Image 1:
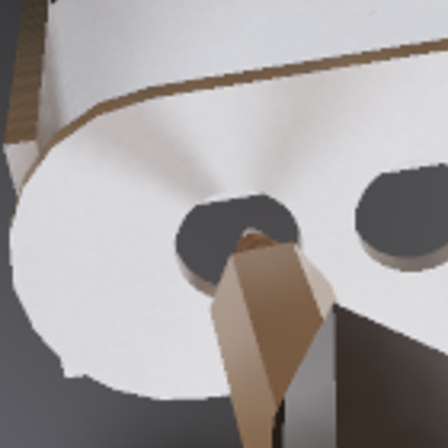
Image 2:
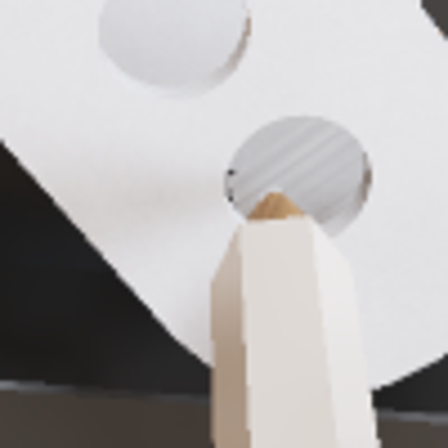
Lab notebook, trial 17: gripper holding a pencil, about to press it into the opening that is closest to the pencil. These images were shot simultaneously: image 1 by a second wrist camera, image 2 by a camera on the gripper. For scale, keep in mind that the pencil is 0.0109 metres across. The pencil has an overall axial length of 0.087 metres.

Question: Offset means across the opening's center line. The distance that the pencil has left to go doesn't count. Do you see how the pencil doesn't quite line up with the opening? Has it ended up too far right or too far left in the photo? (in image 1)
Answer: It's ended up too far right.
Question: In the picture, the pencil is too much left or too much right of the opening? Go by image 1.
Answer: Too much right
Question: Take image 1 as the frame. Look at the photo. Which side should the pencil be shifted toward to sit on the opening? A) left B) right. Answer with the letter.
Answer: A
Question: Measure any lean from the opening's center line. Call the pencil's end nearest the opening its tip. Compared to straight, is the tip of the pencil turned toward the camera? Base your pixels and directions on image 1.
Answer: No
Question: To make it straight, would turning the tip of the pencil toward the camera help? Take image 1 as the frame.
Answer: Yes
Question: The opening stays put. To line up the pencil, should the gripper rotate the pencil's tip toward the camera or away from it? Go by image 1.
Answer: Rotate the tip 5° toward the camera.
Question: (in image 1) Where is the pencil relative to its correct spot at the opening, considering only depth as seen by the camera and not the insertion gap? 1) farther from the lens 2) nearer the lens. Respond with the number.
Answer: 2
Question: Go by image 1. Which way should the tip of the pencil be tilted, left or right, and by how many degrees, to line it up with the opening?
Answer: Right, 4 degrees
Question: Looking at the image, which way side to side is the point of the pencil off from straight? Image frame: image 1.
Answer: Left
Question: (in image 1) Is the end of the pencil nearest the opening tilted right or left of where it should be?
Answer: left
